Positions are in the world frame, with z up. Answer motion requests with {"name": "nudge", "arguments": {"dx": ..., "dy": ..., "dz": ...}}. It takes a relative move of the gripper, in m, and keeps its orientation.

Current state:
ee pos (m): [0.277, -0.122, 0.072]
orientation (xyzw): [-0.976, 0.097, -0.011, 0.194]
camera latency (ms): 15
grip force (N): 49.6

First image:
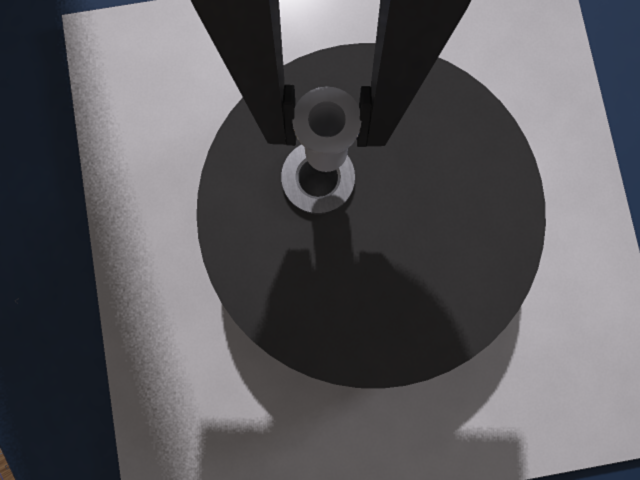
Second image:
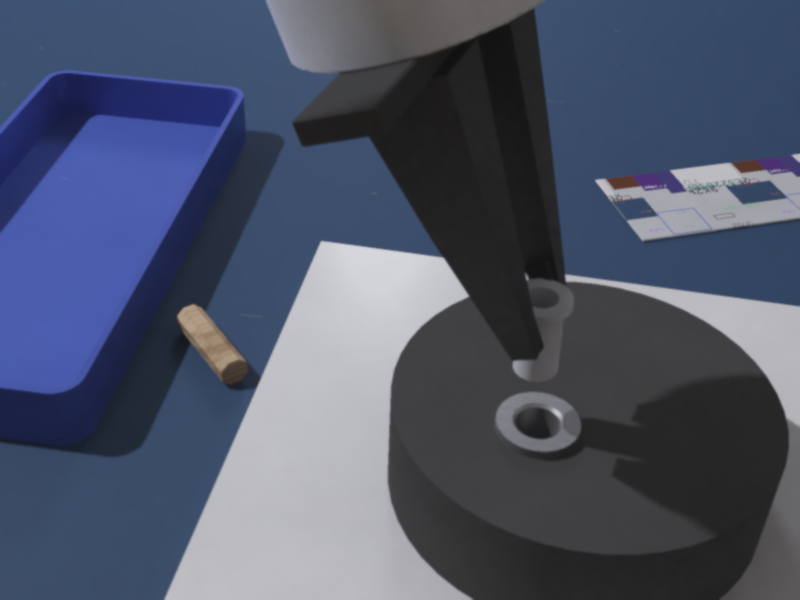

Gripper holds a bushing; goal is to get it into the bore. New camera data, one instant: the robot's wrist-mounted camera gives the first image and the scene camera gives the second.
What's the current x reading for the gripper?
0.277
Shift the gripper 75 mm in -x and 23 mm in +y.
{"name": "nudge", "arguments": {"dx": -0.075, "dy": 0.023, "dz": 0.000}}
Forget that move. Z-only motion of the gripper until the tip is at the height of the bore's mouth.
{"name": "nudge", "arguments": {"dx": 0.000, "dy": 0.000, "dz": -0.017}}
